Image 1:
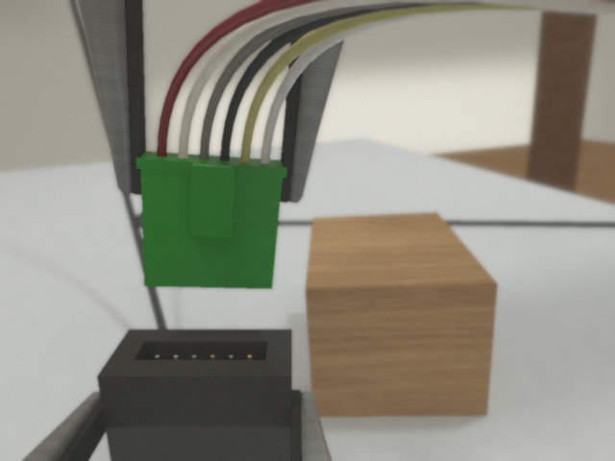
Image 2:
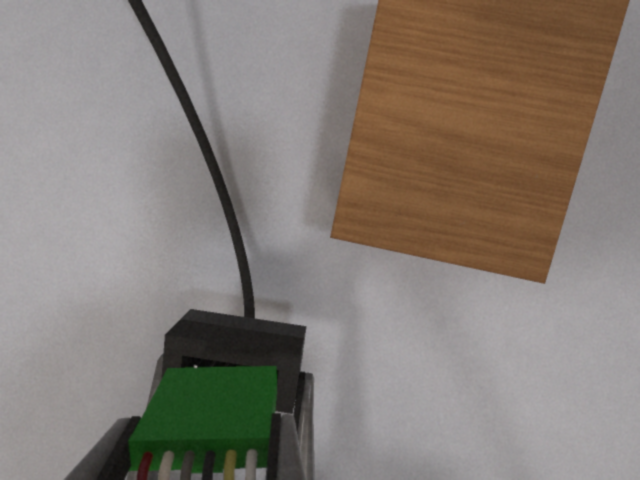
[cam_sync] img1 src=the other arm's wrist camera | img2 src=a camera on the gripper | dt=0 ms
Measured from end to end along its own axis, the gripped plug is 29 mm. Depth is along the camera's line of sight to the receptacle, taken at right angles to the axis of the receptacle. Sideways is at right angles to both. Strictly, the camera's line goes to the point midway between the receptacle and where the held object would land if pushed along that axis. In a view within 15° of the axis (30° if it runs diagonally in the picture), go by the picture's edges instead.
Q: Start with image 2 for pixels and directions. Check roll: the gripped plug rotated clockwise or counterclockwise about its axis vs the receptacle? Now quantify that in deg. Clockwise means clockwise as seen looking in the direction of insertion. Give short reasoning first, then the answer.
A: Across its leading end, its midline runs from (169, 379) to (276, 376)
Matched to the receptacle, that would run from (168, 372) to (276, 383)
So it's rolled about 8° counterclockwise
Final answer: 8 degrees counterclockwise
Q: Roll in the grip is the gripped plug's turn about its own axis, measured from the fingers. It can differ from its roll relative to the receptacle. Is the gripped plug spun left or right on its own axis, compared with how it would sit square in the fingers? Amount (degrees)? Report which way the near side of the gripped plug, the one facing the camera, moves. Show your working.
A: Across its leading end, its midline runs from (169, 379) to (276, 376)
Square in the fingers, that would run from (169, 379) to (276, 376)
So it's rolled about 0°
Final answer: 0 degrees
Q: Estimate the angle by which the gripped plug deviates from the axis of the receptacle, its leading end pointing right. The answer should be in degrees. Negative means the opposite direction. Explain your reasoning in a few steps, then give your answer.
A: Leading end at (223, 377)
20 mm back along its center line: (208, 426)
If it were straight, that would be at (199, 420)
The difference has a component of 10.5 px right
At about 4.54 px/mm, that's 10.5 / 4.54 = 2.3 mm
Its rear end leans asin(2.3 / 20) = 7° that way, so its leading end points left
Final answer: -7
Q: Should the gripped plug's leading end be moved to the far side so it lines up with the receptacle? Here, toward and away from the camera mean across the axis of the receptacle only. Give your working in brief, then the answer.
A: Image 2: leading end at (223, 377), receptacle at (228, 374)
Image 1: leading end at (210, 281), receptacle at (202, 350)
Let g be the gap along the axis, d the offset away from image 2's camera, and s the offset to the right in image 2
s ≈ -1.0 mm
In image 2 it looks 1.4 mm out along the axis: 0.5 g + 0.87 d + 0.01 s = 1.4
In image 1 it looks 15.1 mm out along the axis: 0.84 g - 0.45 d - 0.3 s = 15.1
Solving: g = 14.1 mm, d = -6.5 mm
Final answer: yes
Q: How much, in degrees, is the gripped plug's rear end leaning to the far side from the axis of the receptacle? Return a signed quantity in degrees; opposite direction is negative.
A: 1
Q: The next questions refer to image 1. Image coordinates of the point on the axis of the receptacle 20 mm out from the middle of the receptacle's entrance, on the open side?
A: (196, 269)
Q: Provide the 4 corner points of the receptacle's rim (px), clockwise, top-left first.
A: (144, 341), (267, 341), (265, 360), (133, 360)
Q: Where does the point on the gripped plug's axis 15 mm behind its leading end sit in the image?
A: (212, 220)
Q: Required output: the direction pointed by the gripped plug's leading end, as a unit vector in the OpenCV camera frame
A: [-0.10, 0.93, 0.37]
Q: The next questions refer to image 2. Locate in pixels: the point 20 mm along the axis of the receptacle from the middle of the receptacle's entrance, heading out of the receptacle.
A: (209, 411)
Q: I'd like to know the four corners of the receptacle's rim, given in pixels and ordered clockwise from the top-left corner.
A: (181, 355), (278, 370), (275, 393), (180, 378)
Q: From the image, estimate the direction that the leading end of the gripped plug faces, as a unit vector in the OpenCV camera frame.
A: [-0.02, -0.25, 0.97]
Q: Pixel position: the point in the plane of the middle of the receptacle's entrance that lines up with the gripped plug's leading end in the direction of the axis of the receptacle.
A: (235, 355)
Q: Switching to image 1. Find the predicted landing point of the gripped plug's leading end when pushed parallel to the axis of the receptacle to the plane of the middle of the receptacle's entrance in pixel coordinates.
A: (213, 335)
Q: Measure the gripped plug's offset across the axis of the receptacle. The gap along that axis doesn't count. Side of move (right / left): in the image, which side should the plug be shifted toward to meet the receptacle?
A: Left
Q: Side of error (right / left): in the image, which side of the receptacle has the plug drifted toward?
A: Right
